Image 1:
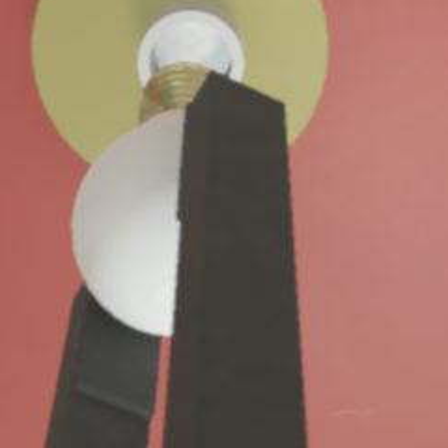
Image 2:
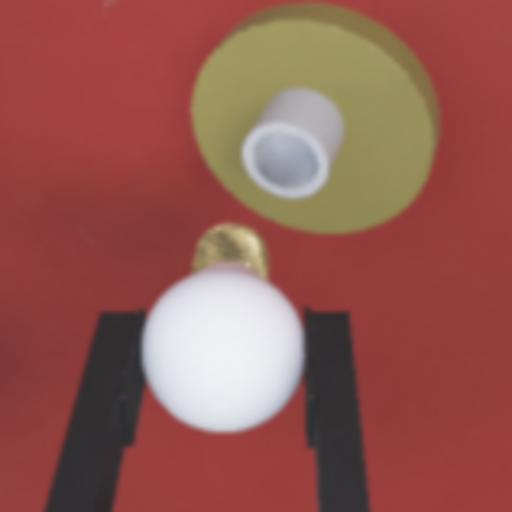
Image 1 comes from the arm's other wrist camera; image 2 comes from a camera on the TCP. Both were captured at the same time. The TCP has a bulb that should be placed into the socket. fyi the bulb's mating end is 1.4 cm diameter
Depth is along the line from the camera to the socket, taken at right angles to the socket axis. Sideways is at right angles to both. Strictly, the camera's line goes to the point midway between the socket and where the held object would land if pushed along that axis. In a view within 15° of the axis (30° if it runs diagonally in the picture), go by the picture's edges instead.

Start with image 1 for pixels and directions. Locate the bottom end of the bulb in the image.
(186, 99)

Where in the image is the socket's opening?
(190, 63)

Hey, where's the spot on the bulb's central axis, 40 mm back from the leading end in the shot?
(171, 276)

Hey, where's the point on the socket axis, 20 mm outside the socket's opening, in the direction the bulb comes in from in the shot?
(185, 86)

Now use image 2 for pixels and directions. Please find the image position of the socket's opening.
(285, 161)

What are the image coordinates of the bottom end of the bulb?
(231, 253)

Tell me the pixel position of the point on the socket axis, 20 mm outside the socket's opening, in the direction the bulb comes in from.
(256, 216)

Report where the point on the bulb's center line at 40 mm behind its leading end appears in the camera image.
(220, 388)

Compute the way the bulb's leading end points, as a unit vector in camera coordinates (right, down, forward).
[0.02, -0.36, 0.93]

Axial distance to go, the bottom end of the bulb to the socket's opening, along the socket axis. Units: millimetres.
32.5 mm

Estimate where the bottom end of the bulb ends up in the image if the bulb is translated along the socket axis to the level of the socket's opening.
(280, 159)

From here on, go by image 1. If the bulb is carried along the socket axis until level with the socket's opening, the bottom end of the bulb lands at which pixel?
(194, 59)

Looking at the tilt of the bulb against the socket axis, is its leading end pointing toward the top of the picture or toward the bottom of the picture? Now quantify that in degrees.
up, 19°

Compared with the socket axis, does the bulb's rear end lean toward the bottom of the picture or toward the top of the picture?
down

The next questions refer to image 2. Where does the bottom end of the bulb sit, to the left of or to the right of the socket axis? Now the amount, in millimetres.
left, 1.0 mm

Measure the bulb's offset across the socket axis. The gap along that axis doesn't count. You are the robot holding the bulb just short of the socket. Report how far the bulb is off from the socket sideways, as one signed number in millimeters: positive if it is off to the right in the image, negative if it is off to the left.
-1.0 mm
